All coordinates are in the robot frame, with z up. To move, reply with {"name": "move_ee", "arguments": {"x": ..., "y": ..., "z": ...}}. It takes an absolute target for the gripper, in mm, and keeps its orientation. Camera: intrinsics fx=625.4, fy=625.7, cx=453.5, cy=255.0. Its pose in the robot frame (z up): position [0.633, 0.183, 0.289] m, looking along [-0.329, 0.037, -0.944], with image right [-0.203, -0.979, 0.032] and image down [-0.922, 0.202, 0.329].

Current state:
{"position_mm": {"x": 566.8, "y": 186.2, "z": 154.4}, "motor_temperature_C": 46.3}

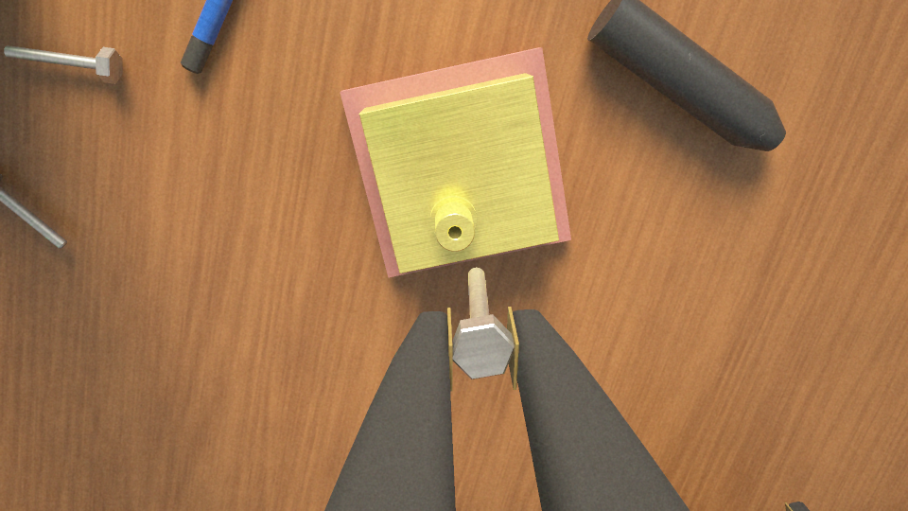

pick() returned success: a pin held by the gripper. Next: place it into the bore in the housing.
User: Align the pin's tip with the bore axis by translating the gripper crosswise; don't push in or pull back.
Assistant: {"name": "move_ee", "arguments": {"x": 558.3, "y": 191.7, "z": 154.4}}
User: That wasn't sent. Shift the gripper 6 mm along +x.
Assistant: {"name": "move_ee", "arguments": {"x": 572.8, "y": 186.2, "z": 154.4}}
